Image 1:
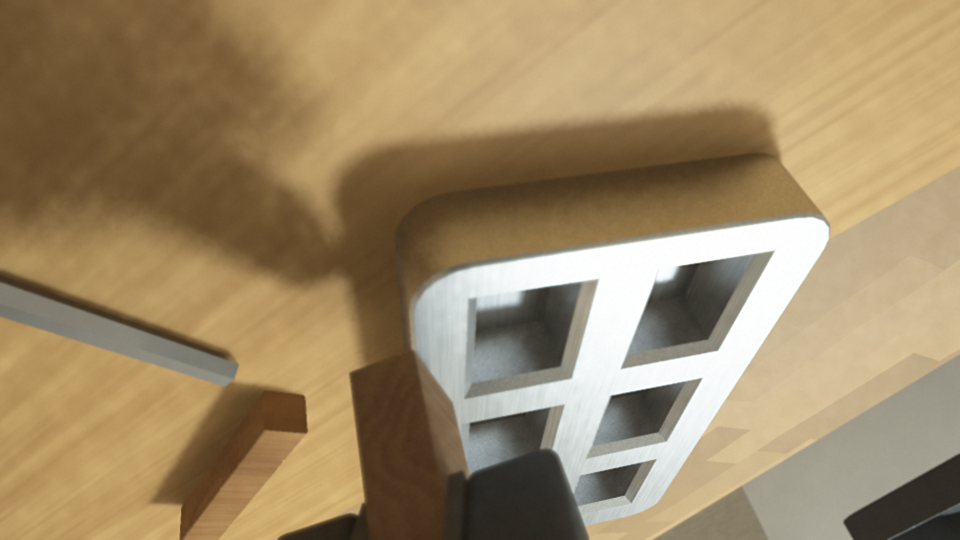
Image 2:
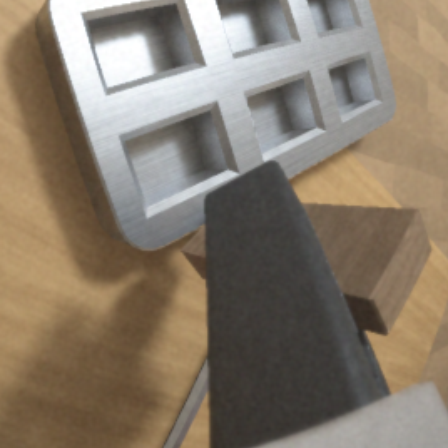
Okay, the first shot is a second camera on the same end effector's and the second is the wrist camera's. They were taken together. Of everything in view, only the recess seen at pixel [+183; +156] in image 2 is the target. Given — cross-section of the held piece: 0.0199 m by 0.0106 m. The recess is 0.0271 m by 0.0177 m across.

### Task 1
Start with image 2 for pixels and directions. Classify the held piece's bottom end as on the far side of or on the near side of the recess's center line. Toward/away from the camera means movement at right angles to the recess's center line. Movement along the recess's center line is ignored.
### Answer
far side
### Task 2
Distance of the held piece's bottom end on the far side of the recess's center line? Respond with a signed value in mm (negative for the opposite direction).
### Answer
9.1
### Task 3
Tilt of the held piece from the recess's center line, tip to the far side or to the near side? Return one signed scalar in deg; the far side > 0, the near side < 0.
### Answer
-1
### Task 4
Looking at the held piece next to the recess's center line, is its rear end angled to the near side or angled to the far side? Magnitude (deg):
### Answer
far side, 1°
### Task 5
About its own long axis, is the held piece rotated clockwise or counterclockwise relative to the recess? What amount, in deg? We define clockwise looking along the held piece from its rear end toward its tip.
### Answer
counterclockwise, 18°
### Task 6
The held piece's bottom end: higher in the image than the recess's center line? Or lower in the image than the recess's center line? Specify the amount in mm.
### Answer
lower, 20.3 mm
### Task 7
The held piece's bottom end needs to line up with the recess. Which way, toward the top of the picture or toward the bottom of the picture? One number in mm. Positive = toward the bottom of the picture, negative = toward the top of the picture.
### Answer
-20.3
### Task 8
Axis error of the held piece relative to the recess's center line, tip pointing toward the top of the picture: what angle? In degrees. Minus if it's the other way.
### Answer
-1
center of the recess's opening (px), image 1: (526, 343)
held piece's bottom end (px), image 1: (404, 386)
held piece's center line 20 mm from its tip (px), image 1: (426, 507)
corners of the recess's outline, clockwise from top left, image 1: (480, 304), (587, 286), (563, 375), (474, 392)
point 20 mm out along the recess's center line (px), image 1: (561, 448)
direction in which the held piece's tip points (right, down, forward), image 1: [-0.23, -0.76, 0.61]
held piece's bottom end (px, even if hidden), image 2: (215, 237)
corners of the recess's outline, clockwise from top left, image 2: (128, 140), (214, 109), (232, 169), (151, 208)
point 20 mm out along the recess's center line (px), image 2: (230, 153)
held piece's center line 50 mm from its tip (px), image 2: (383, 268)
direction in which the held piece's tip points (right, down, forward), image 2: [-0.56, 0.03, 0.83]
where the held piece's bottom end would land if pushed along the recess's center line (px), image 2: (205, 235)
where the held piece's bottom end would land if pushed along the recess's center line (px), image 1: (399, 361)
